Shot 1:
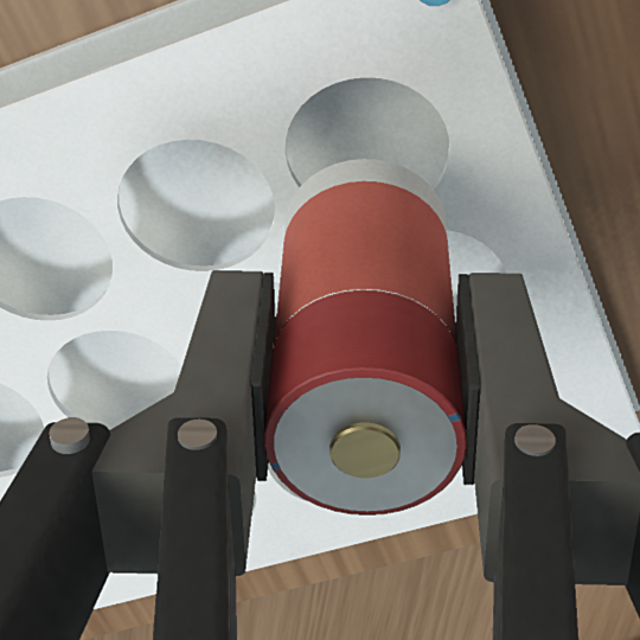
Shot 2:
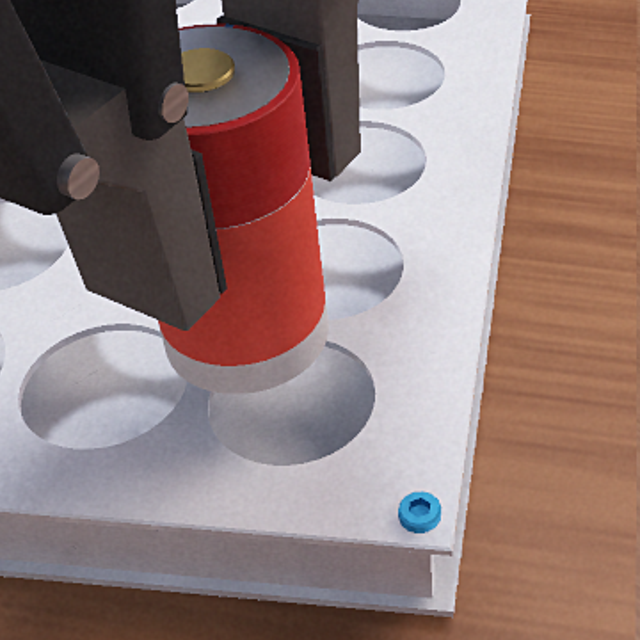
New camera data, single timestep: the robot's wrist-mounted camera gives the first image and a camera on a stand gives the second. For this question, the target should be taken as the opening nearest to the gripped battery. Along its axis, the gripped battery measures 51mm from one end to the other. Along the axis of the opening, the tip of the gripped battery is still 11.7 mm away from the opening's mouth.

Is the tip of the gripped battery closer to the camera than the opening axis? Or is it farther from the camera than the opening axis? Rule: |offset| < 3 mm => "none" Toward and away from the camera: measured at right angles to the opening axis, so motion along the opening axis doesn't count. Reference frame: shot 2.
Farther
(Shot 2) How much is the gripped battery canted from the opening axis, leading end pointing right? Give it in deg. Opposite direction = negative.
0
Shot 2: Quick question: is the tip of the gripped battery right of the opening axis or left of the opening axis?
Left
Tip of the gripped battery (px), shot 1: (365,226)
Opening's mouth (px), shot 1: (367,150)
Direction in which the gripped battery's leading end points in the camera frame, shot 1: [0.05, -0.54, 0.84]
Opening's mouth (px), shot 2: (292,398)
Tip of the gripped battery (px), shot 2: (247,333)
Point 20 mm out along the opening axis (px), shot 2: (279,313)
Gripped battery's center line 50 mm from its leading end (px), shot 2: (200,74)
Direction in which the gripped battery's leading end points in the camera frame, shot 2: [-0.01, 0.75, 0.66]
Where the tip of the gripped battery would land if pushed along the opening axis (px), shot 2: (256,382)
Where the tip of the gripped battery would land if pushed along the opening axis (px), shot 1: (365,187)
